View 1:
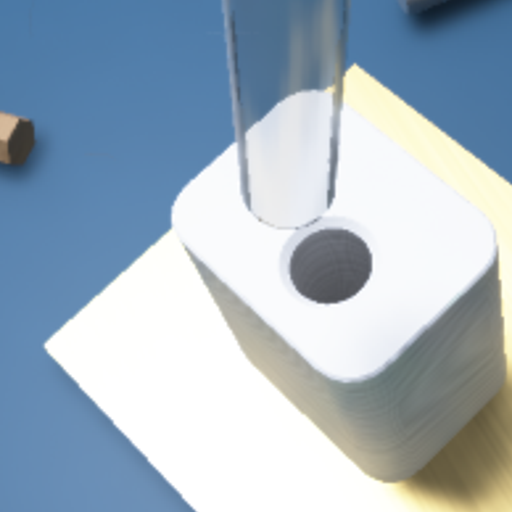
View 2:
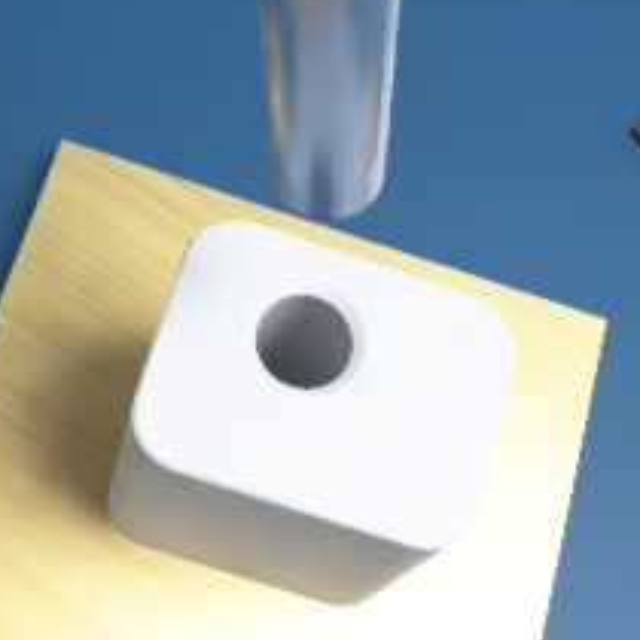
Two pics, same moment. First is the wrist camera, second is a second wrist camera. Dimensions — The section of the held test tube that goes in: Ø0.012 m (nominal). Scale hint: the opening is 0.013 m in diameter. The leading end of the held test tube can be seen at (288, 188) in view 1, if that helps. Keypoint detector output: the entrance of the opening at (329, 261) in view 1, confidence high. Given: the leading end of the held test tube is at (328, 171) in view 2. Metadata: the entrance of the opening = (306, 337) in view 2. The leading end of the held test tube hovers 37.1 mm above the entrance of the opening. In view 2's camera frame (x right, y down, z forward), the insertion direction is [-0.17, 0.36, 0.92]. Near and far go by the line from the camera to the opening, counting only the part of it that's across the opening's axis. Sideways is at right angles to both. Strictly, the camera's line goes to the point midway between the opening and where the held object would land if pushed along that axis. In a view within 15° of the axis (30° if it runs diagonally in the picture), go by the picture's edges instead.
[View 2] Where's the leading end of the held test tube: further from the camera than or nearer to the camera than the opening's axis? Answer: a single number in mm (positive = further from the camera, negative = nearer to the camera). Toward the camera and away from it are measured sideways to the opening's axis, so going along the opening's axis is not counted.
+4.0

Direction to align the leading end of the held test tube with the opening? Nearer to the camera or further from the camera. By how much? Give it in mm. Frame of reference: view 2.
4.0 mm nearer

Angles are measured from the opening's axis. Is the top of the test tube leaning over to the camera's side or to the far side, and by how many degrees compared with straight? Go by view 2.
To the camera's side, 6 degrees.

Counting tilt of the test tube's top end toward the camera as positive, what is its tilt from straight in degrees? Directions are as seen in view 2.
6°

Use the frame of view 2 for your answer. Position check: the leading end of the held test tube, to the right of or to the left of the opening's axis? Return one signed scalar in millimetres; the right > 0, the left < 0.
-6.7

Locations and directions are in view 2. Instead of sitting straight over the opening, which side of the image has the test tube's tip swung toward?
Right

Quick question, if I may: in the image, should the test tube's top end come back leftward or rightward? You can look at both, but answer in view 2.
It should come back 10° rightward.

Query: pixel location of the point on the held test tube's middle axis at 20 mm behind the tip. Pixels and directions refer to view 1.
(287, 113)

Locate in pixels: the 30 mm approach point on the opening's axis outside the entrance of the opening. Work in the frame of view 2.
(354, 254)

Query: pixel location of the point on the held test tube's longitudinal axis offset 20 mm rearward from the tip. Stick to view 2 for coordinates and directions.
(328, 86)

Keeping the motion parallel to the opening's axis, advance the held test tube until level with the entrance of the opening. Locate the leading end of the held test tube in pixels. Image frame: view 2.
(273, 288)

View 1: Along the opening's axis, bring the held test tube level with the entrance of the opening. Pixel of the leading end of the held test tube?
(331, 308)
